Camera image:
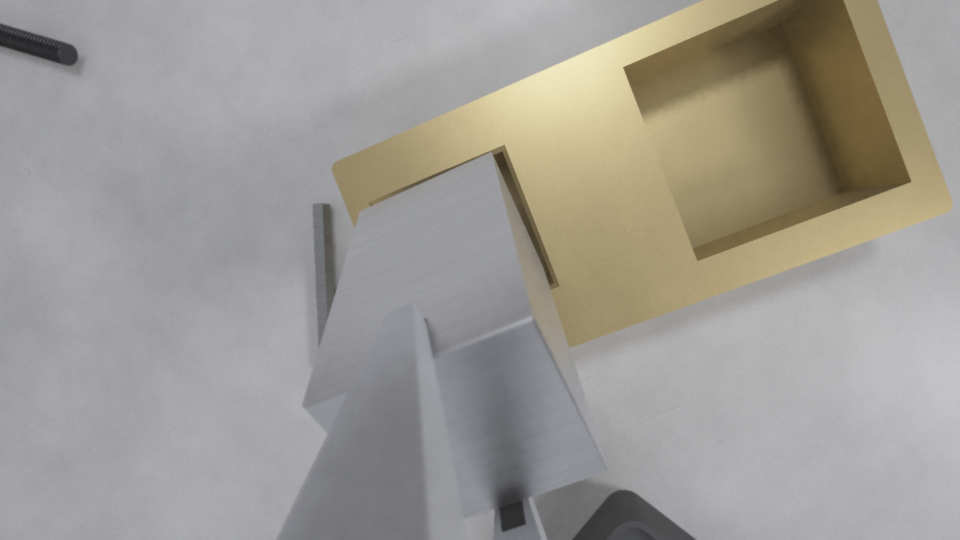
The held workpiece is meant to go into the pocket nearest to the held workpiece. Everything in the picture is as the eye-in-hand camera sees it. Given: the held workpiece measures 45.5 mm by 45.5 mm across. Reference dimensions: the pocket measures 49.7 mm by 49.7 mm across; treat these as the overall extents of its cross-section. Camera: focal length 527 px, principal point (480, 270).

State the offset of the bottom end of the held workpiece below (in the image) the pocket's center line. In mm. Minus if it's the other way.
-1.5

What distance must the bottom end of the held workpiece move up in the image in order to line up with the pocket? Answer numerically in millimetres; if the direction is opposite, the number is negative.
-1.5

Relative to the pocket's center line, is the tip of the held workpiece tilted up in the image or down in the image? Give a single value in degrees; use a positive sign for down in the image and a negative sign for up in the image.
-28

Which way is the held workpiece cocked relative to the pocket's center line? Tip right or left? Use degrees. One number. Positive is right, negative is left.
-10

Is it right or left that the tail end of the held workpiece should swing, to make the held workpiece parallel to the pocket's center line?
Left
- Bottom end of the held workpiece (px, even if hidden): (455, 239)
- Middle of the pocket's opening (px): (462, 243)
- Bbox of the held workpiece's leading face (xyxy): [362, 153, 541, 312]
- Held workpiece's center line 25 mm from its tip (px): (457, 280)
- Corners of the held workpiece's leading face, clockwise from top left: (362, 211), (490, 153), (541, 265), (426, 312)
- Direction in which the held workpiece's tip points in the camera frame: [-0.07, -0.52, 0.85]

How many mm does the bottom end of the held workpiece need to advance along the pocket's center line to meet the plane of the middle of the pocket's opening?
Can't tell exactly when looking along the axis: probably 0 to 20 mm. A side view would help.
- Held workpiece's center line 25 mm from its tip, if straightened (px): (440, 240)
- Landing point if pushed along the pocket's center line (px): (461, 239)
